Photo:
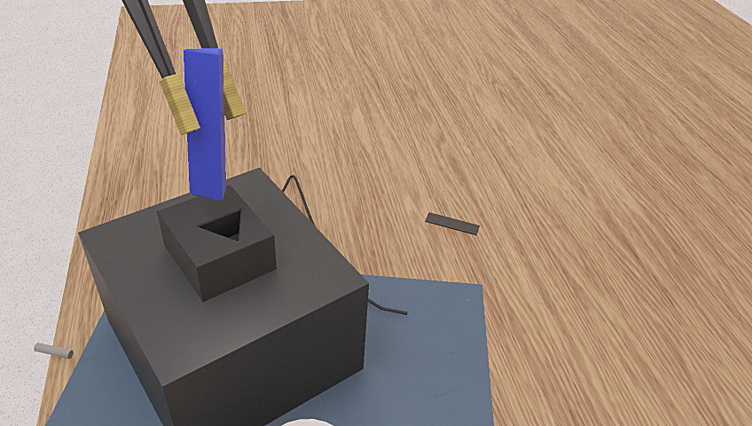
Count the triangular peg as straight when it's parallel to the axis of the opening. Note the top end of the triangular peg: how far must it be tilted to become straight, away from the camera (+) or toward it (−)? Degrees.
-19°

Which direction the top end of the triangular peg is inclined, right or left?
It is inclined to the right.

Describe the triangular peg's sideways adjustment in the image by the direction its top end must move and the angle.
Left, 6°

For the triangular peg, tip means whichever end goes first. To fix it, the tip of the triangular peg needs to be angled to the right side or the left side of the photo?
It needs to be angled to the right side.

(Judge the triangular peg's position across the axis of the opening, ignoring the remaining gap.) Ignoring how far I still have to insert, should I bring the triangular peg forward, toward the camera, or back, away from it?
I should bring it forward.

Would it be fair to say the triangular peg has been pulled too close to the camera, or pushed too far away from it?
pushed

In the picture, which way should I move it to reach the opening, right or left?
right

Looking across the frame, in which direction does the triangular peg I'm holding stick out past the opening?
To the left.
